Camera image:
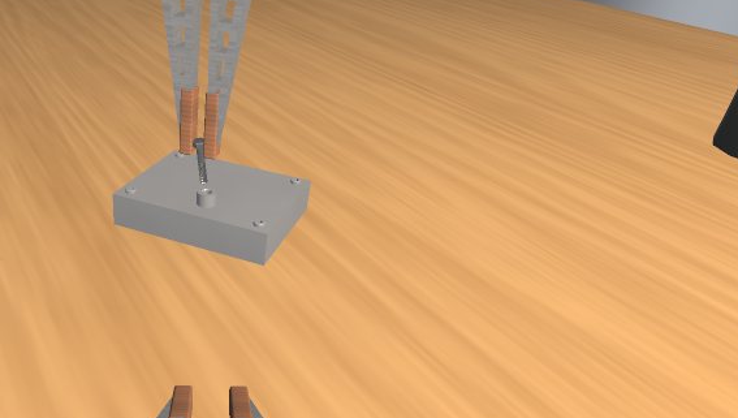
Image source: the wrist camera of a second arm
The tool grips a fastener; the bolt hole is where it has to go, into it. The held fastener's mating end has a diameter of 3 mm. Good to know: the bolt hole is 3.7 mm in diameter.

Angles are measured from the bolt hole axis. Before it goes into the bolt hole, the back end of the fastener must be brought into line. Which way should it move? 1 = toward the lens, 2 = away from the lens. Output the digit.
2

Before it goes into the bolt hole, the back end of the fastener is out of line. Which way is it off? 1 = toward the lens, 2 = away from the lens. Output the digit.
1

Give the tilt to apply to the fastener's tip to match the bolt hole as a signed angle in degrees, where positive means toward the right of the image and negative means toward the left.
-8°

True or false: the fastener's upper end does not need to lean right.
false
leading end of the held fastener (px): [203, 182]
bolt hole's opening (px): [206, 191]
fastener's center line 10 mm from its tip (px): [201, 159]
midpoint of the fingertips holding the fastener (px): [199, 153]
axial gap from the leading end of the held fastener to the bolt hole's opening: 4.0 mm
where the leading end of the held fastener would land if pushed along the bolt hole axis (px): [203, 191]
